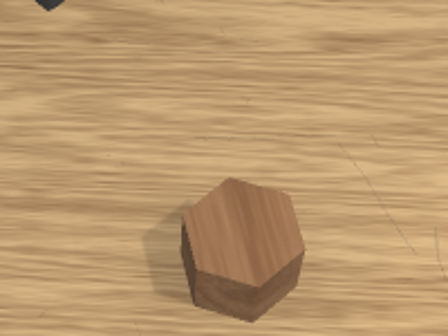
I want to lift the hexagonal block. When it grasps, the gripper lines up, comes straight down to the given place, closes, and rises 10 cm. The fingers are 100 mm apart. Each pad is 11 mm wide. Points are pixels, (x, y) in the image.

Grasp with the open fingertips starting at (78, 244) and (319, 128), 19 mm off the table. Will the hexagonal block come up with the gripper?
No.
